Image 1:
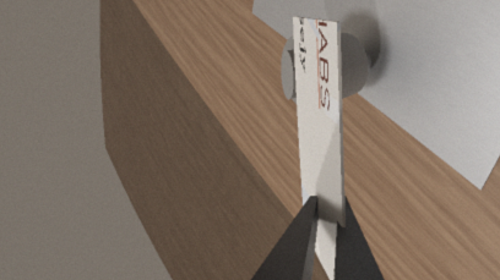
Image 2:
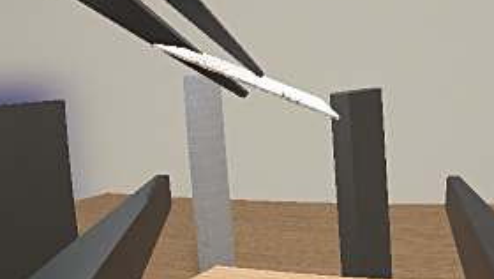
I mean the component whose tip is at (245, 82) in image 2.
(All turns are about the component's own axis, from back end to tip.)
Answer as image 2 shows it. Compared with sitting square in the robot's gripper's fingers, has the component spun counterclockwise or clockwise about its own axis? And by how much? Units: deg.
counterclockwise, 18°
